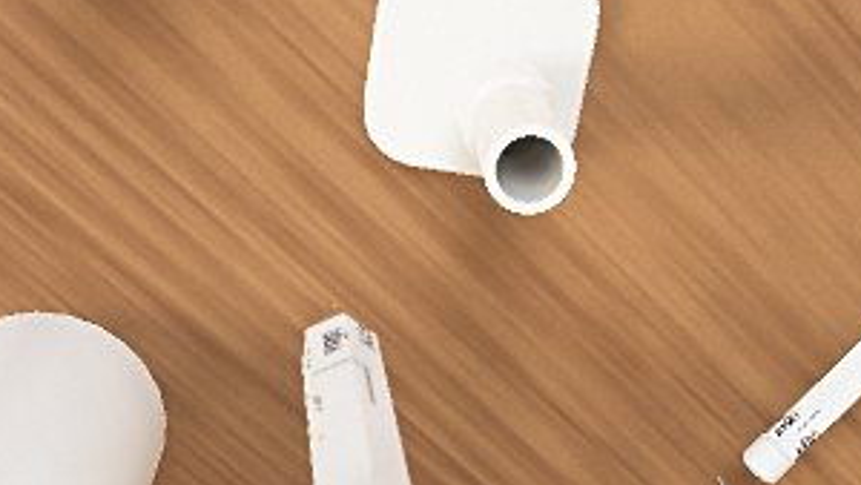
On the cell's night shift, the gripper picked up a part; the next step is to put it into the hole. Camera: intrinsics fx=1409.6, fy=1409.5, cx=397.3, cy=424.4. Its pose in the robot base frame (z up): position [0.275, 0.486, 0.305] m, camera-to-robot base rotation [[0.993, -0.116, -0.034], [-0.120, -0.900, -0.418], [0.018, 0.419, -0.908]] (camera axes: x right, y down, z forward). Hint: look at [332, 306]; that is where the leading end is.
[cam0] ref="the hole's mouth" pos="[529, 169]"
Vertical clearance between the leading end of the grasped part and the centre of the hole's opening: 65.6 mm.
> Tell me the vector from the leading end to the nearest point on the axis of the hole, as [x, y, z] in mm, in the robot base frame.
[33.6, -2.2, 0.0]
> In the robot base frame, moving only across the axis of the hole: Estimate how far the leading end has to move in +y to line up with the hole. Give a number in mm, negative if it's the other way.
-2
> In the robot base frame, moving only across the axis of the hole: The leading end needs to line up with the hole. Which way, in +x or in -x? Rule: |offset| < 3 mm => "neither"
+x
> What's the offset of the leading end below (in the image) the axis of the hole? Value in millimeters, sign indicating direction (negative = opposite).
2
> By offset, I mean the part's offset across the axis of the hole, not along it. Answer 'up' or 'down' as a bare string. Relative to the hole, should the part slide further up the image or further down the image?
up
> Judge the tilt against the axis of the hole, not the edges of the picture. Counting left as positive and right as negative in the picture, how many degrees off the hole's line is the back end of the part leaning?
-5°
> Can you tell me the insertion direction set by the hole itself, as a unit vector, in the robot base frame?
[0.00, 0.00, -1.00]
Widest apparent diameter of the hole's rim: 70 px
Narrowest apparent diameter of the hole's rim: 67 px
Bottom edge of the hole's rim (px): [528, 203]
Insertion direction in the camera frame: [-0.02, -0.42, 0.91]
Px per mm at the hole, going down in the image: 5.5
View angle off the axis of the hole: 16°
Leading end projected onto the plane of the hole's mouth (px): [340, 180]
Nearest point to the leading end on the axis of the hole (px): [579, 292]
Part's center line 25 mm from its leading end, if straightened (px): [326, 378]
